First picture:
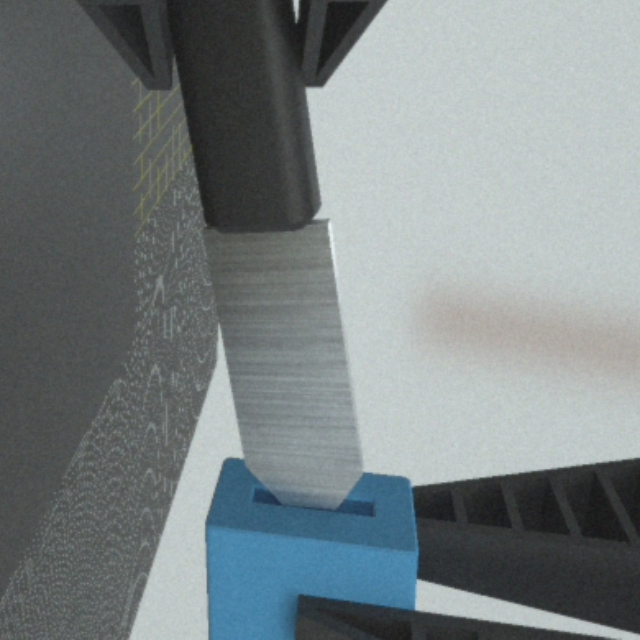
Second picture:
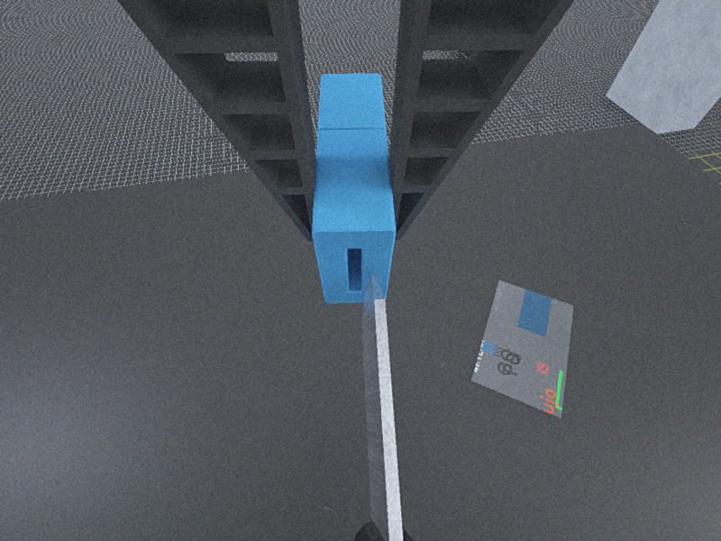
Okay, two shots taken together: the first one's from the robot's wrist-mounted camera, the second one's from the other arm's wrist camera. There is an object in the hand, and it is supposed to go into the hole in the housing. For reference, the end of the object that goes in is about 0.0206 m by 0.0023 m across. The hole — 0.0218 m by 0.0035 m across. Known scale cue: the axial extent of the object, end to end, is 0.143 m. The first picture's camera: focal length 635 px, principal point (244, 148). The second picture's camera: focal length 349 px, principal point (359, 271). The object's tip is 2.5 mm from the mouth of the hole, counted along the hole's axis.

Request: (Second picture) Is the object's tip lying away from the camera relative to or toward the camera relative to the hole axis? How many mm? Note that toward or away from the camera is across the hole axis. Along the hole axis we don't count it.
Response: away, 0.3 mm
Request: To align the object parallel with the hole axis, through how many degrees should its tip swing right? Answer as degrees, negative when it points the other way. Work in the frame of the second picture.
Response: 1
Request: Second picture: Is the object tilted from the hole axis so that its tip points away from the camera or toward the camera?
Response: toward
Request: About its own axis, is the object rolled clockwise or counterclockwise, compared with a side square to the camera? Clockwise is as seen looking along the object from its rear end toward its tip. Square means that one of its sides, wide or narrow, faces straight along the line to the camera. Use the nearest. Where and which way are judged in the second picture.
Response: clockwise
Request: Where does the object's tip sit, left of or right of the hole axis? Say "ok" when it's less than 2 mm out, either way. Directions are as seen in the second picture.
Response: right
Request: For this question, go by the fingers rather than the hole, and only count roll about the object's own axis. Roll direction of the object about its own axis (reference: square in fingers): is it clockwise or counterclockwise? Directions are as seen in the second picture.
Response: clockwise
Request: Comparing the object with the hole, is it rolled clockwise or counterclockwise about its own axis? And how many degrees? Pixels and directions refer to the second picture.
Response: clockwise, 7°
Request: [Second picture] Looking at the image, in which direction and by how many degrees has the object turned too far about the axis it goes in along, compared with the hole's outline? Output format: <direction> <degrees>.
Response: clockwise 7
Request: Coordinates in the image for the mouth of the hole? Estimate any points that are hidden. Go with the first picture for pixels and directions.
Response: (311, 499)
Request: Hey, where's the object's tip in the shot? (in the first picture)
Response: (309, 504)
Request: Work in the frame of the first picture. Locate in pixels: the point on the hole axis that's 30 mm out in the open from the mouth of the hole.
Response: (313, 351)
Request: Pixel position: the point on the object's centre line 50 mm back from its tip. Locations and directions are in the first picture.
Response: (267, 239)
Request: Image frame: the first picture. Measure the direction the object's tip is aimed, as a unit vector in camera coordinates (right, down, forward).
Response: [0.16, 0.96, 0.22]
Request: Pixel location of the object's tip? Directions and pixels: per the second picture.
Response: (370, 281)
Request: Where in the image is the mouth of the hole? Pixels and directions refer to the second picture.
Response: (354, 273)
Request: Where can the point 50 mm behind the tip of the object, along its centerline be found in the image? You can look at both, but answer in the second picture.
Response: (384, 515)
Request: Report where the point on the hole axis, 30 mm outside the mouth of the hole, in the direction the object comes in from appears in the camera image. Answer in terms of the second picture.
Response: (357, 394)
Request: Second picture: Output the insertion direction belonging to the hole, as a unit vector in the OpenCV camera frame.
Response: [-0.02, -0.86, 0.51]
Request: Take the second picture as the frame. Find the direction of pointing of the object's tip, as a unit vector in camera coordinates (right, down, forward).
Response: [-0.04, -0.92, 0.38]
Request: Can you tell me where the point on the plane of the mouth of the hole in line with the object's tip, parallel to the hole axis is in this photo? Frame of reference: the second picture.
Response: (369, 273)
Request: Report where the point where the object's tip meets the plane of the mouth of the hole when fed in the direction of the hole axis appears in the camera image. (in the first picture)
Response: (309, 516)
